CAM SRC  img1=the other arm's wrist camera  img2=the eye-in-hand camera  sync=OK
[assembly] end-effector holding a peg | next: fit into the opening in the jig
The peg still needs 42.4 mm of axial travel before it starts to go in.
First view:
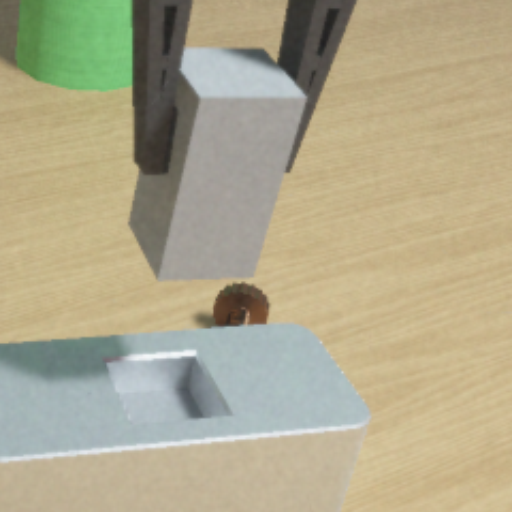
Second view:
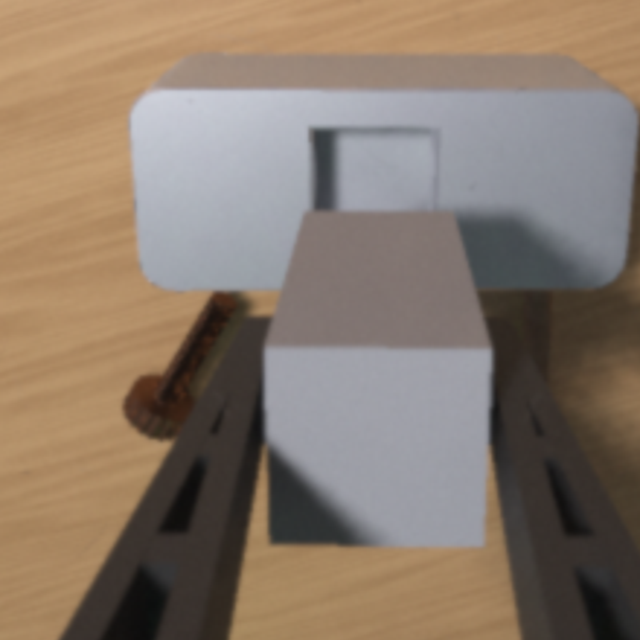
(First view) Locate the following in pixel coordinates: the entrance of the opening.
(165, 385)
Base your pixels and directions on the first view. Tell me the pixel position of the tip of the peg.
(189, 250)
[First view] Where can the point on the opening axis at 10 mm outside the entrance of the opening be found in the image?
(171, 356)
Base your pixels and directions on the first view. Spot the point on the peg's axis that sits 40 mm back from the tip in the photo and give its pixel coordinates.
(224, 107)
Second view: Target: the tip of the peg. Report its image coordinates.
(378, 280)
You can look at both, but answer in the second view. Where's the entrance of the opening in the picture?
(374, 188)
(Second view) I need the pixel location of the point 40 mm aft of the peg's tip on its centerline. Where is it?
(377, 406)
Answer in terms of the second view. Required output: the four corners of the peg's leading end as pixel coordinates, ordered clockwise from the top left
(304, 210), (453, 211), (449, 348), (306, 347)
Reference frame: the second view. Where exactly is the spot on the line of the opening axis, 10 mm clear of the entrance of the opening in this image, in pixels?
(375, 204)
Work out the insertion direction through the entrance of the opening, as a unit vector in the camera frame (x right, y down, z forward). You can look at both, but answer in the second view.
[-0.03, -0.26, 0.96]
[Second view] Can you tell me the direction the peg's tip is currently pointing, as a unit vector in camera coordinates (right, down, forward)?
[0.00, -0.21, 0.98]
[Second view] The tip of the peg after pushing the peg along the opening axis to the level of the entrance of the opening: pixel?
(373, 196)
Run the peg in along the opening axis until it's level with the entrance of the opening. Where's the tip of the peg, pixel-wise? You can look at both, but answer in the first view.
(164, 381)
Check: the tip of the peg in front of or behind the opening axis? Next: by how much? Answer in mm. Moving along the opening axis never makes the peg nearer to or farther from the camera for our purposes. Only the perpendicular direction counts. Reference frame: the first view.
behind, 2 mm
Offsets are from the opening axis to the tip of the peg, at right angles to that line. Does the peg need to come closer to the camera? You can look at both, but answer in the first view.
Yes.
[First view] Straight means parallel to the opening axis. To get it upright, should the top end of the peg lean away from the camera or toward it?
away
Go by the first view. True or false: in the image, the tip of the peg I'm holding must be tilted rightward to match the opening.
True
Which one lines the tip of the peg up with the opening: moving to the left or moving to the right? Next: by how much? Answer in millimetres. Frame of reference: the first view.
right, 1 mm
